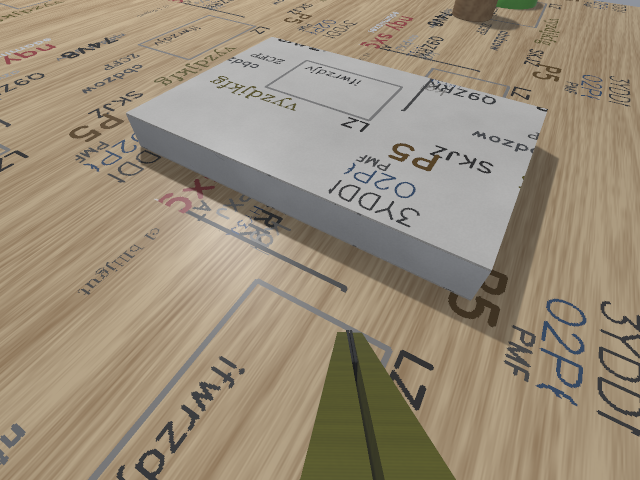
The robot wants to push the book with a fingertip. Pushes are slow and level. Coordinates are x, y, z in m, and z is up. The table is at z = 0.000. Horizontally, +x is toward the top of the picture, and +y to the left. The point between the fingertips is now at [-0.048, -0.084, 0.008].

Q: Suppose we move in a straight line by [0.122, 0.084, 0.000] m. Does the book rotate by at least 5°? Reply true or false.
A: true
